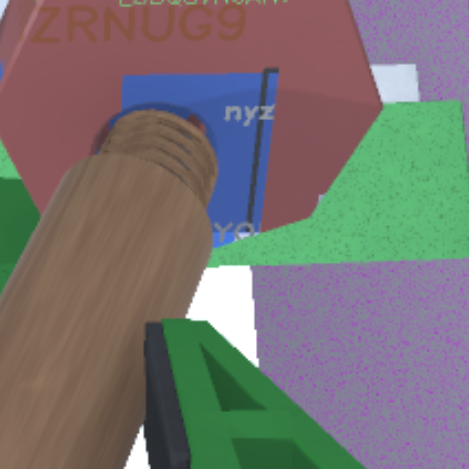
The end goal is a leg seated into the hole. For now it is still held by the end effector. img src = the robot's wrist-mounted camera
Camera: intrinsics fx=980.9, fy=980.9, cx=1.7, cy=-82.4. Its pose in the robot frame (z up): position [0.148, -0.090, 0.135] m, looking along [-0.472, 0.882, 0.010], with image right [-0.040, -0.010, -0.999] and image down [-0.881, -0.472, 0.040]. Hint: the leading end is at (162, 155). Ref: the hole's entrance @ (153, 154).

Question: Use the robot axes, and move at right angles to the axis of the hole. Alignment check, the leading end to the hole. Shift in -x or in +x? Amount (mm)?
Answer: -x, 5.5 mm
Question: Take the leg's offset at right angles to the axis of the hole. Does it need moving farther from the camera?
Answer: Yes.
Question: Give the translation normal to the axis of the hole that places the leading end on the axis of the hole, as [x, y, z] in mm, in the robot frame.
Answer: [-5.5, -0.3, 0.1]
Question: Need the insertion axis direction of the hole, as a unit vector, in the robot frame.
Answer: [-0.06, 1.00, -0.01]
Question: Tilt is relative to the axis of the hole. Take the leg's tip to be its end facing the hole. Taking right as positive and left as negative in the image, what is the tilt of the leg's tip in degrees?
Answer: 23.5°
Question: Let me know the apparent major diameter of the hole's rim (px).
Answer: 116 px
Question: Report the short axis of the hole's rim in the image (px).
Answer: 92 px
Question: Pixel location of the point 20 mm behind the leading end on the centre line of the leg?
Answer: (116, 255)
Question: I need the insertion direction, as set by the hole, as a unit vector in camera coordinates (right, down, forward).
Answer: [0.00, -0.42, 0.91]
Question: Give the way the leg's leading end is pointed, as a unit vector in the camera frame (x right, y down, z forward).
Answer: [0.41, -0.40, 0.82]
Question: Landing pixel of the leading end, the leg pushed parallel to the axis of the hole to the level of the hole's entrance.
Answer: (155, 123)
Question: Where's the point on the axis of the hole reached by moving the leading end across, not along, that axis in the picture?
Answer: (160, 188)
